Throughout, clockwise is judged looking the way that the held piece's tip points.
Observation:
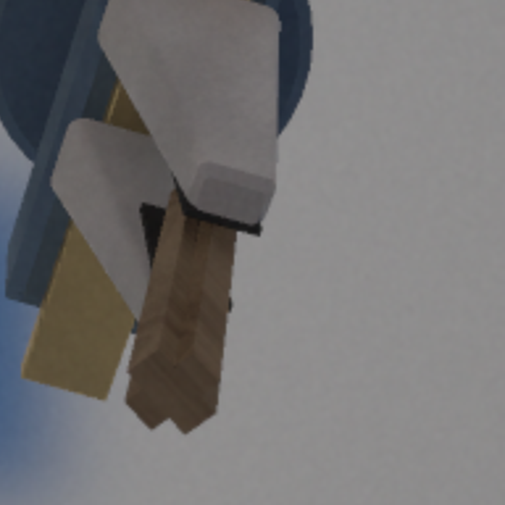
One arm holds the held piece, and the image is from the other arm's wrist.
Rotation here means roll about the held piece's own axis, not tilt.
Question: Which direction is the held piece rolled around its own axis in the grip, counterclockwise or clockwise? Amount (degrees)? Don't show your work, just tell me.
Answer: 31° counterclockwise

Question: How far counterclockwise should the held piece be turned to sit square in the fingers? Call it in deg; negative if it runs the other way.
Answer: -31
